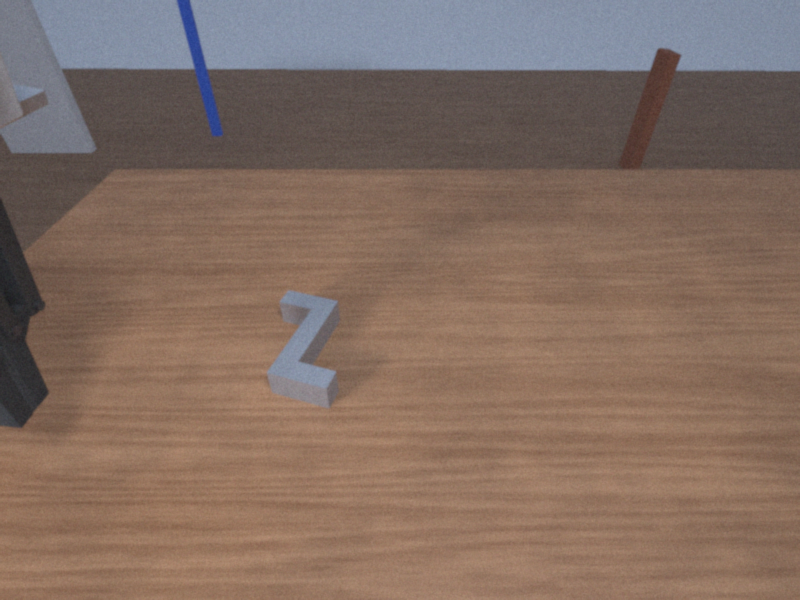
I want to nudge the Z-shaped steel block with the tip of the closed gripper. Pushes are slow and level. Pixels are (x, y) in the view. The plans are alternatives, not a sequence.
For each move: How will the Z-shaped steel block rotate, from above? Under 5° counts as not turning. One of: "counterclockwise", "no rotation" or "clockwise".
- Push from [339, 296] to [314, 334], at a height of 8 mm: no rotation
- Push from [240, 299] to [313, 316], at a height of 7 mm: clockwise
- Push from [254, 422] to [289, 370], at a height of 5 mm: no rotation
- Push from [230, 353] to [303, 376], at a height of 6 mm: counterclockwise
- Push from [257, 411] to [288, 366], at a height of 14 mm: no rotation
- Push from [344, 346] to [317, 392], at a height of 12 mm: clockwise
